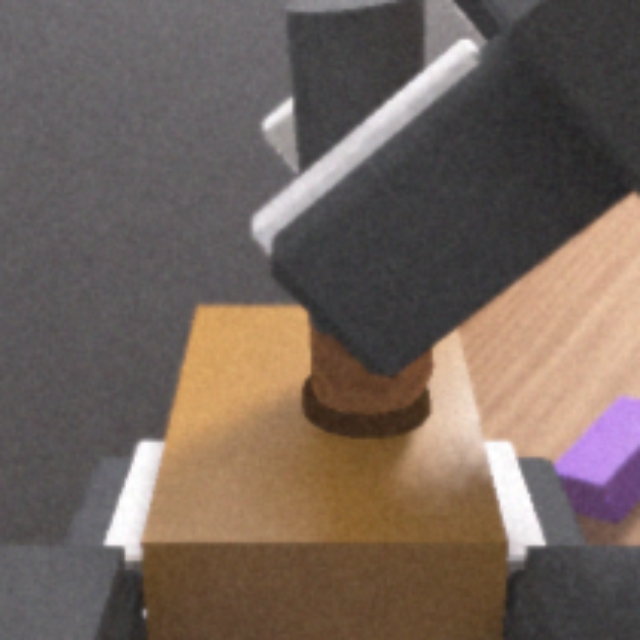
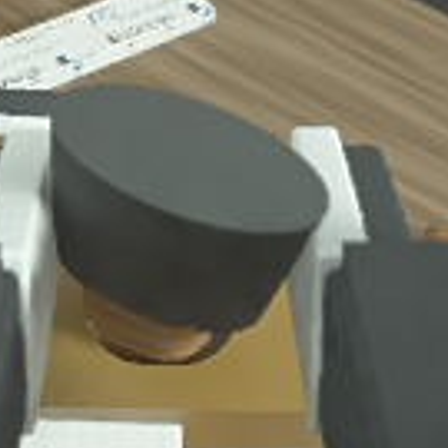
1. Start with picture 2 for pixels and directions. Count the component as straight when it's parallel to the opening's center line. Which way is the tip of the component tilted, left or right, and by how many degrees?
Left, 4 degrees
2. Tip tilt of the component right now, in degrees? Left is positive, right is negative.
+4°
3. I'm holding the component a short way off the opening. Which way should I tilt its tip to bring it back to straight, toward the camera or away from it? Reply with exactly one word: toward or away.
away
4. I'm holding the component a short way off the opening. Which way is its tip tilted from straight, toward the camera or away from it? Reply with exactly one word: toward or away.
toward
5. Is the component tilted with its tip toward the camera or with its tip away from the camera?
It's tilted 3° with its tip toward the camera.
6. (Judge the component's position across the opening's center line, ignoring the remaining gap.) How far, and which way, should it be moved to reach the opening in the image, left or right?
2 mm right
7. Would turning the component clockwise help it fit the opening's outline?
No.
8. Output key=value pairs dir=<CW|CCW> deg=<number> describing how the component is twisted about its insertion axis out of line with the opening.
dir=CW deg=19
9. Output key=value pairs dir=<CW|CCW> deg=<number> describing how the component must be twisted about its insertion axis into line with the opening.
dir=CCW deg=19
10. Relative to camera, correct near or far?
Far
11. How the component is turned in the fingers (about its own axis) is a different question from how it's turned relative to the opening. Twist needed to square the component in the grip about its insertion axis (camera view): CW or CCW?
CCW
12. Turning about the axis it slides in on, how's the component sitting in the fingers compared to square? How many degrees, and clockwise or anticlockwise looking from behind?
20 degrees clockwise
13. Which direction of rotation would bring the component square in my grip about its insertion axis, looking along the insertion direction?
Counterclockwise
